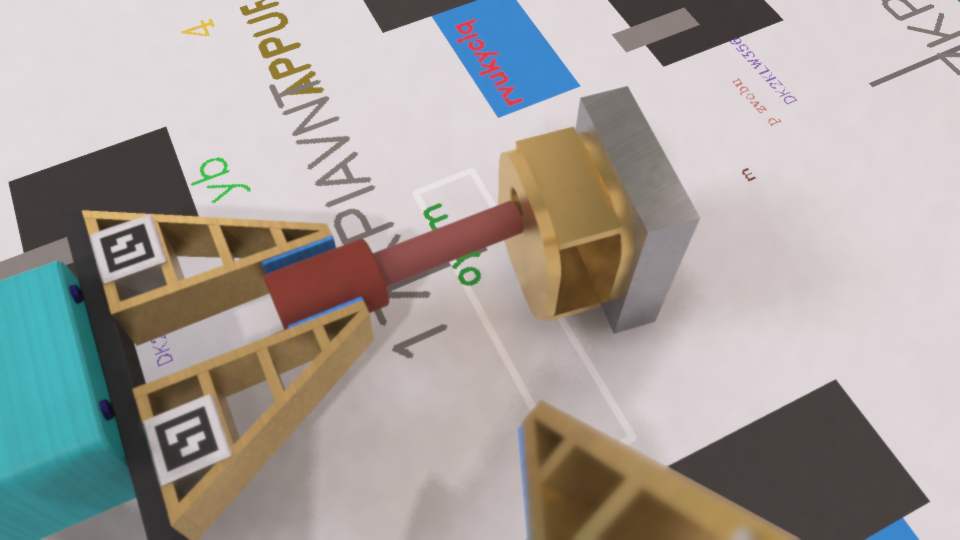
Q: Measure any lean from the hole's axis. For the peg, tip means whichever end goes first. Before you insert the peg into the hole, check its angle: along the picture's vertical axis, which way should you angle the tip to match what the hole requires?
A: Down

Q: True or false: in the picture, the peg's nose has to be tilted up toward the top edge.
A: False

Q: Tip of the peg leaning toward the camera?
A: No

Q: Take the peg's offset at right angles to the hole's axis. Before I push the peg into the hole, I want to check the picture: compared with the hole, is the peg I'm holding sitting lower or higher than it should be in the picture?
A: lower

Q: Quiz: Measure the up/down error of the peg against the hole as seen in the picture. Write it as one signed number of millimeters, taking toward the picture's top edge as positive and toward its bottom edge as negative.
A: -3.1 mm
